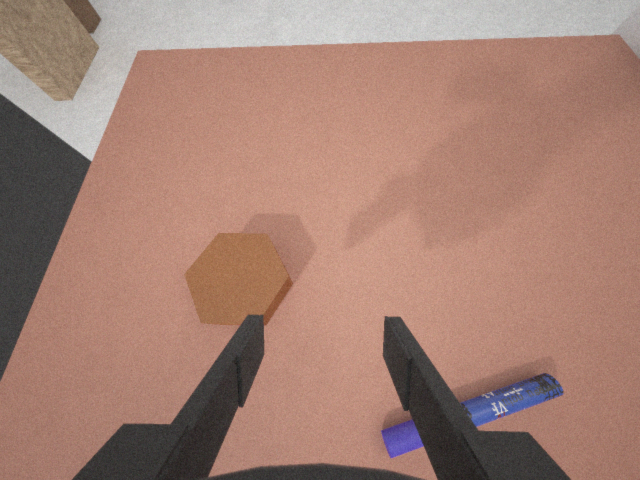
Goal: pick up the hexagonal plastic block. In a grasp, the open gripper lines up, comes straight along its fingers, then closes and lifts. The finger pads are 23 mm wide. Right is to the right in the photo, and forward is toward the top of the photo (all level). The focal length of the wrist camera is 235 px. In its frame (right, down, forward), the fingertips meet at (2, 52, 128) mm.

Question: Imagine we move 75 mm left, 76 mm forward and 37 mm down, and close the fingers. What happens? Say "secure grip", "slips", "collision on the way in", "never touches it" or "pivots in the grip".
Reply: never touches it

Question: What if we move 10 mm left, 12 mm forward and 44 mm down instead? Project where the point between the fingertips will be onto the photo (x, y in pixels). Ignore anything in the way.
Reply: (309, 317)

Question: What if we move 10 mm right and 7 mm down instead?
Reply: (341, 335)

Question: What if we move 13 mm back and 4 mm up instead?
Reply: (323, 362)

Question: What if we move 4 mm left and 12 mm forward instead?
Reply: (315, 312)

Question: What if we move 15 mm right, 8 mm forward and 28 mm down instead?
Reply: (345, 321)

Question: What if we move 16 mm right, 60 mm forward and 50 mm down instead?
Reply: (341, 258)

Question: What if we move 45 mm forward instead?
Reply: (323, 257)
